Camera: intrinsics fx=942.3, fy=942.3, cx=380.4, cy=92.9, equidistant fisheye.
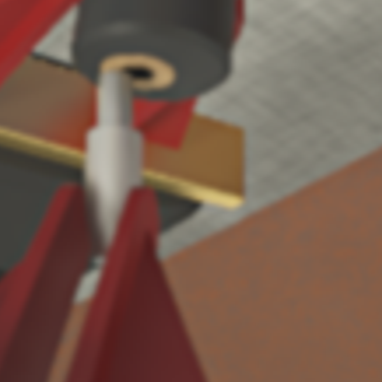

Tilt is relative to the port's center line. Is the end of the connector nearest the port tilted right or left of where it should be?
left
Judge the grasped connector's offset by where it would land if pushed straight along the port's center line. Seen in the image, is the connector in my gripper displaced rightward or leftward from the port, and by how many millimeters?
Leftward, 3 mm
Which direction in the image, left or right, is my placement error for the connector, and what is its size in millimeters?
Left, 3 mm
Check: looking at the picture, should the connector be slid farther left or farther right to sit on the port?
Farther right
